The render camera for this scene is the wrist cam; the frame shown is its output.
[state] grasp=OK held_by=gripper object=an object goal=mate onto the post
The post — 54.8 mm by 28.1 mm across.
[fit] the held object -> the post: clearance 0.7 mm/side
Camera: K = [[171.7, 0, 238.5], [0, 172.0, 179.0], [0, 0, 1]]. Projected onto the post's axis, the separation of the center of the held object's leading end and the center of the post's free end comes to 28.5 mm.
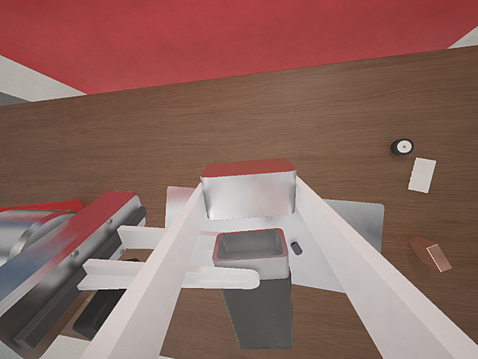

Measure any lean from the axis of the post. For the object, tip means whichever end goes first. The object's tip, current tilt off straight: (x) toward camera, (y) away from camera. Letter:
x
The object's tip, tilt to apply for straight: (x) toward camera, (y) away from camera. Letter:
y
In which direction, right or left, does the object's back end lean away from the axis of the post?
right
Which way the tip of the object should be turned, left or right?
It should be turned to the right.
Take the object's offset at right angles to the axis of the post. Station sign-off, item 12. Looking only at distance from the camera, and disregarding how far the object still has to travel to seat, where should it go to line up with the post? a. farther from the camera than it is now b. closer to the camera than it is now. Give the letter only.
b
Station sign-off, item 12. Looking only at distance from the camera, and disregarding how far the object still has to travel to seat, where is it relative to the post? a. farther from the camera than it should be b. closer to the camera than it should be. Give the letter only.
a
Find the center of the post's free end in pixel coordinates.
(249, 243)
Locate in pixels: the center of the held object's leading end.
(249, 205)
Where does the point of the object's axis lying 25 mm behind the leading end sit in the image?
(247, 173)
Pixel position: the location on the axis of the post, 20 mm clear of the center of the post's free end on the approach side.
(245, 223)
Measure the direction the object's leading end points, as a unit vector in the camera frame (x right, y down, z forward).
[0.08, 0.93, 0.35]
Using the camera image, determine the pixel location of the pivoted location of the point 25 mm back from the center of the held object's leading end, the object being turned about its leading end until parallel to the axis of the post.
(245, 174)
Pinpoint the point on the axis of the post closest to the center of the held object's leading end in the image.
(243, 213)
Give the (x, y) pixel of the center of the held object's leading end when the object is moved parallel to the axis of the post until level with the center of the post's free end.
(254, 234)
